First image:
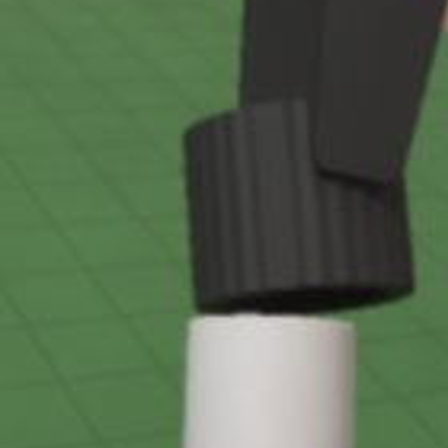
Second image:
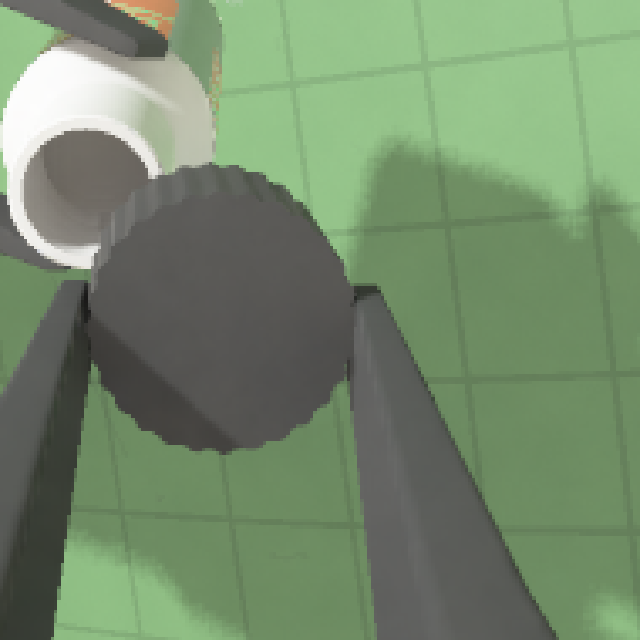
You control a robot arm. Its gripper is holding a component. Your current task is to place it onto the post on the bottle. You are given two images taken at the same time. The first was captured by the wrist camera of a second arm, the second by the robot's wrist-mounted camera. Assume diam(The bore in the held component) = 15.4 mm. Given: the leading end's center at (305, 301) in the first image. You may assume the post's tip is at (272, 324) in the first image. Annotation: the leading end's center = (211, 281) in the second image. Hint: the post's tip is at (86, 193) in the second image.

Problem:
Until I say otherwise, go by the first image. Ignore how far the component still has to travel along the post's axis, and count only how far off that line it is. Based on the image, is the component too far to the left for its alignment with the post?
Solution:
No

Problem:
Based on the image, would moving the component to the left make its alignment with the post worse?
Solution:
No

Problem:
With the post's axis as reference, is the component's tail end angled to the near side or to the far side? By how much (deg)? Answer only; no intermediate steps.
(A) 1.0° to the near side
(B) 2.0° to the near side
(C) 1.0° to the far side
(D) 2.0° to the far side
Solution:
D

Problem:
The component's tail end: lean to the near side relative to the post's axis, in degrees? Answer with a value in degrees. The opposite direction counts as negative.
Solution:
-2.0

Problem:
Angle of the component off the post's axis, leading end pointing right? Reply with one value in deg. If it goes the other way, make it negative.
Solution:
+6.3

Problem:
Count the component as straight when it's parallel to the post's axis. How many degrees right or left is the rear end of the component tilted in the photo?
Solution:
6.3° left.

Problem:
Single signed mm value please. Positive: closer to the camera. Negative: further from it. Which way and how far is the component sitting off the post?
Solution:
-12.3

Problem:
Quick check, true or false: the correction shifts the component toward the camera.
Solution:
True
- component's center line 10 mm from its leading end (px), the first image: (296, 194)
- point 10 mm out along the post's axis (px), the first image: (275, 204)
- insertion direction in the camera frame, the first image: [-0.03, 0.97, -0.24]
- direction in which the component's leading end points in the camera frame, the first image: [0.08, 0.96, -0.27]
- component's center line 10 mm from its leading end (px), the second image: (217, 307)
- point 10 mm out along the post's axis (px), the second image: (74, 223)
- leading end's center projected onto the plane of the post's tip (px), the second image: (212, 269)
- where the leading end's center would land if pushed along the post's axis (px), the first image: (304, 337)
